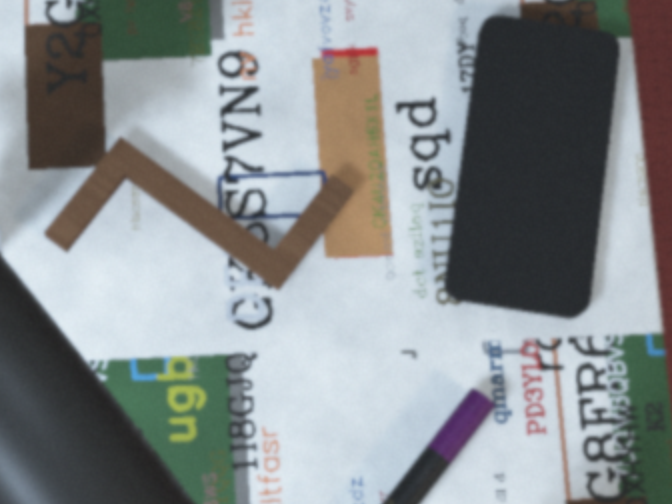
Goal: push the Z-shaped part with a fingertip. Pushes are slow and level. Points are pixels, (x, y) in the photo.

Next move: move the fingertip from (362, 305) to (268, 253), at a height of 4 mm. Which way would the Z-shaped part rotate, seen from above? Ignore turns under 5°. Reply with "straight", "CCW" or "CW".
straight
